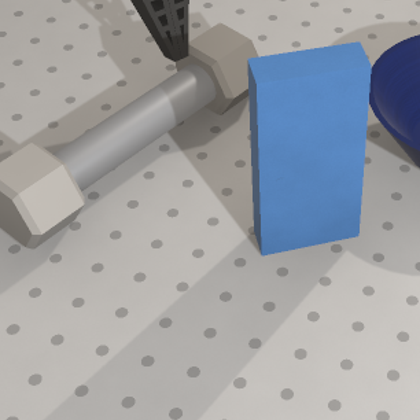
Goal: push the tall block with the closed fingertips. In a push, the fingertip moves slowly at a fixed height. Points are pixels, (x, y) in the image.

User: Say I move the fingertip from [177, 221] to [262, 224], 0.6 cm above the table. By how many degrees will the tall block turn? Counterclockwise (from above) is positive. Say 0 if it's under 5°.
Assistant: 0

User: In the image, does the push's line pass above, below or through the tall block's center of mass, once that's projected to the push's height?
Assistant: Through it

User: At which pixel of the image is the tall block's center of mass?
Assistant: [307, 154]

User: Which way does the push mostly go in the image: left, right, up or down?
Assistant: right
